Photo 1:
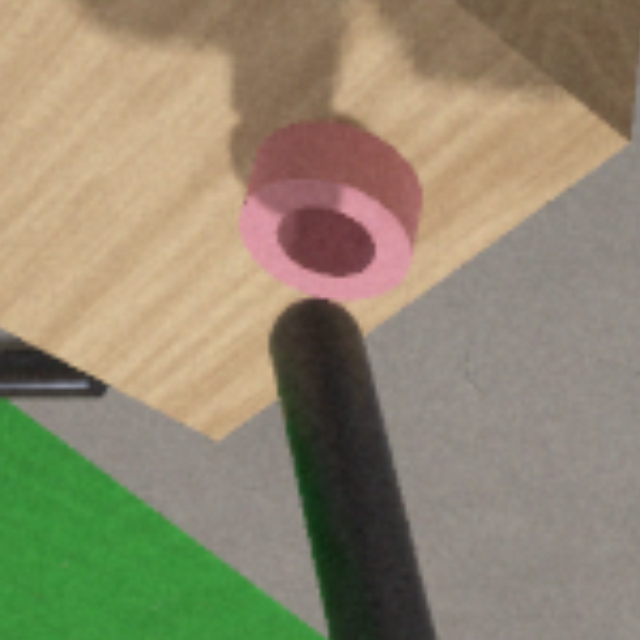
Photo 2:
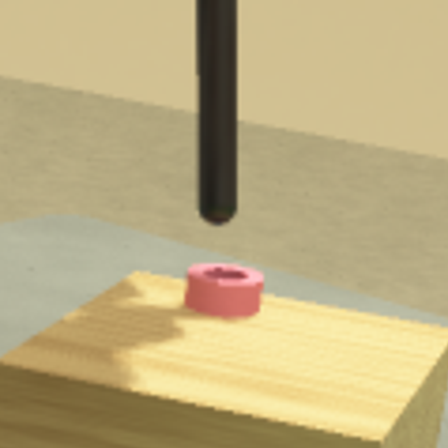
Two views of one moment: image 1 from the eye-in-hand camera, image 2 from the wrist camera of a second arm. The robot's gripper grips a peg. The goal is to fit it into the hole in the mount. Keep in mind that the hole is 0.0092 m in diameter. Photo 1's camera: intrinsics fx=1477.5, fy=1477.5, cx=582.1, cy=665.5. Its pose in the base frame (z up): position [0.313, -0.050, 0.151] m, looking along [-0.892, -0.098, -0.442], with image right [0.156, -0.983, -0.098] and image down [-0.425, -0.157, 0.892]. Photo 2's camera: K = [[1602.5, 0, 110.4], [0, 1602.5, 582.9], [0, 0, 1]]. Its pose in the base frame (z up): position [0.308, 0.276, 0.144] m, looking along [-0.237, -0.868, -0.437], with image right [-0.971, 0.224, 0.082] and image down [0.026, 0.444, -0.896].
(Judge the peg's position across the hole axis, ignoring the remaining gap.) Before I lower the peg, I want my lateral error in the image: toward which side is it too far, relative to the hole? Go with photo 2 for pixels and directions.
The left.
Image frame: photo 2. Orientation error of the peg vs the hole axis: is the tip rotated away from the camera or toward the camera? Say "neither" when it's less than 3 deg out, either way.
toward
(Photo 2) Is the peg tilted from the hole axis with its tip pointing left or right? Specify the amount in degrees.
right, 7 deg
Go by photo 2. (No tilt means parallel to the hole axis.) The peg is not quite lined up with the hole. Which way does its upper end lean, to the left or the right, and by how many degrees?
To the left, 7°
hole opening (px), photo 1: (326, 242)
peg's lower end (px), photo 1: (308, 309)
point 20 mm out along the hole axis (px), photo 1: (285, 420)
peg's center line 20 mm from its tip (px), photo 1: (352, 501)
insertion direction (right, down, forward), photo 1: [0.10, -0.89, 0.44]
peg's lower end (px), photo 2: (217, 225)
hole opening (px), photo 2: (225, 274)
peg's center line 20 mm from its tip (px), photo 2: (217, 124)
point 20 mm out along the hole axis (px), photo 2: (237, 176)
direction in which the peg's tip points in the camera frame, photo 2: [0.01, 0.99, 0.11]
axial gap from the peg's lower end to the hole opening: 10 mm
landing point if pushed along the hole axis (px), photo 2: (212, 273)
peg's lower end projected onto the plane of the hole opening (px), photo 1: (328, 221)
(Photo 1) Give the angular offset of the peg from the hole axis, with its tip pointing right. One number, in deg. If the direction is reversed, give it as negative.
-20
